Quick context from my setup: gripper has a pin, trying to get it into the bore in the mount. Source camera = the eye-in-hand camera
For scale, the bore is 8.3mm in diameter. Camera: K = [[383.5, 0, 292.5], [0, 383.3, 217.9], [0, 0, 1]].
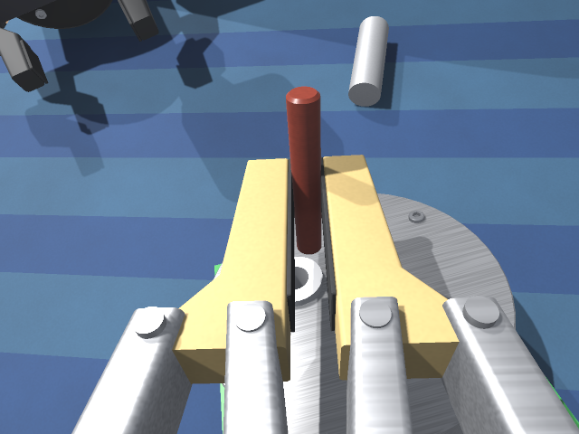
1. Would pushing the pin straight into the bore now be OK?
No. Tilt the pin's back end 6.6° to the left and 2.5° away from the viewer, pivoting on its tip. Shift the pin 6.2 mm to the left and 1.4 mm toward the viewer. Then slide it straight in.
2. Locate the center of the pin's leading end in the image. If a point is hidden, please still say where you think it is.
(309, 246)
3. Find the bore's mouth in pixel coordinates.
(294, 278)
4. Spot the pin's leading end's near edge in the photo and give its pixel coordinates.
(311, 254)
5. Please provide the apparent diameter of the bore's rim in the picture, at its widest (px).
29 px
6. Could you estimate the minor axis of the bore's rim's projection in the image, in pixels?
22 px
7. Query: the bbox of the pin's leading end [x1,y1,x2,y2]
[299, 239, 319, 254]
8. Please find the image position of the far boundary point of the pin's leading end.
(307, 239)
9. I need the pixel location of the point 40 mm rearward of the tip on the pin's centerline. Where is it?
(303, 112)
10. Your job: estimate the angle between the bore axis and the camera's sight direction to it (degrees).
40.1°
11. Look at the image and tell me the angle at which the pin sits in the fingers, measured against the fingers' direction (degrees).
90.0°
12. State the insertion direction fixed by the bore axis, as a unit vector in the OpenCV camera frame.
[0.18, 0.73, 0.66]
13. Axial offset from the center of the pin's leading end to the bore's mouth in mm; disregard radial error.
9.5 mm
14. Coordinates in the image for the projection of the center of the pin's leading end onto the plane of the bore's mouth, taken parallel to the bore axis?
(314, 269)
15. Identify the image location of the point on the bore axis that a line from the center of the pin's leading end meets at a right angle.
(288, 255)
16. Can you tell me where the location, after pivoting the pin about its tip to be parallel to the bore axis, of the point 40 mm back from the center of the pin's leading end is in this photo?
(280, 113)
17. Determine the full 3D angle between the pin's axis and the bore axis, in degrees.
7.1°
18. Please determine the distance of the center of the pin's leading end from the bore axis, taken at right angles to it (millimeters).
6.3 mm
